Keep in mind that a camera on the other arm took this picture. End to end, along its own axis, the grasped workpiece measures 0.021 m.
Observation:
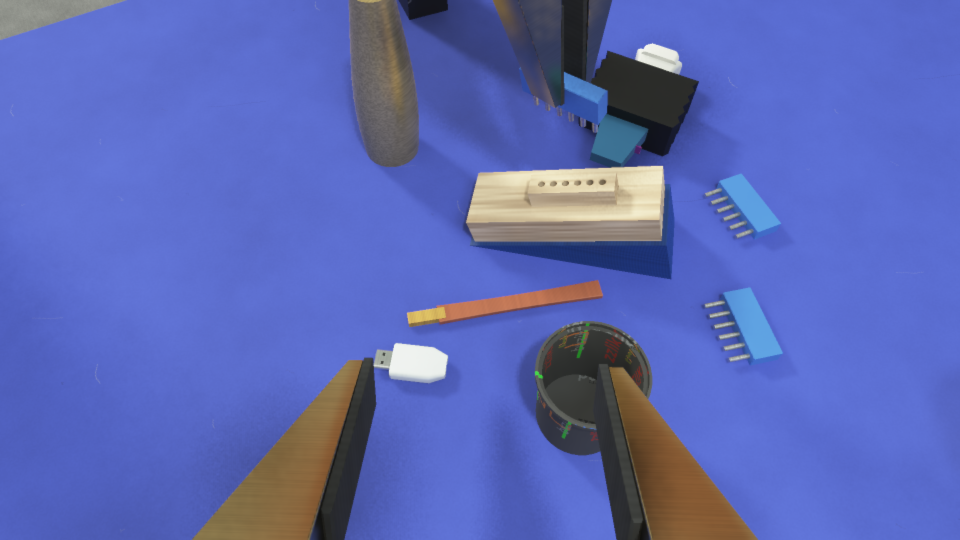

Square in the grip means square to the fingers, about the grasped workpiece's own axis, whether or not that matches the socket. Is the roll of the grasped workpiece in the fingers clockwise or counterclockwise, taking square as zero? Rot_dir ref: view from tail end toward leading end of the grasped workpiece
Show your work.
Across its leading end, its midline runs from [535, 102] to [597, 131]
Square in the fingers, that would run from [539, 97] to [592, 136]
So it's rolled about 12° counterclockwise
So: counterclockwise
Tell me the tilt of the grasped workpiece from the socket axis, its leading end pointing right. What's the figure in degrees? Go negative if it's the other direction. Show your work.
Leading end at [565, 116]
10 mm back along its center line: [564, 99]
If it were straight, that would be at [560, 96]
The difference has a component of 2.4 px right
At about 2.85 px/mm, that's 2.4 / 2.85 = 0.8 mm
Its tail end leans asin(0.8 / 10) = 5° that way, so its leading end points left
So: -5
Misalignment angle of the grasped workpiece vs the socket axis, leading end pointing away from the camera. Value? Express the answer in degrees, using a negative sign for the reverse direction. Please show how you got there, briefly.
If it were straight, the grasped workpiece would be seen about 47° from end-on
It's seen about 36° from end-on
Its tail end leans 47 - 36 = 11° toward the camera, so its leading end points away from the camera
So: 11
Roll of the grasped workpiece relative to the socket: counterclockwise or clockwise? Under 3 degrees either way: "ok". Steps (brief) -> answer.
Across its leading end, its midline runs from [535, 102] to [597, 131]
Matched to the socket, that would run from [529, 115] to [602, 117]
So it's rolled about 26° clockwise
So: clockwise
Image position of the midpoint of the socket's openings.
[571, 182]
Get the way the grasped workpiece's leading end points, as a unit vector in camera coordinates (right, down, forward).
[0.16, 0.40, 0.90]
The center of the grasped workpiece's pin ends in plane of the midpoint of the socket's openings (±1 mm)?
no
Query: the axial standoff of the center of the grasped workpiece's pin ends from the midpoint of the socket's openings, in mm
36.5 mm
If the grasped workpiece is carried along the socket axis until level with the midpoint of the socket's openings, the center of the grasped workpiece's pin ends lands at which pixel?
[580, 181]
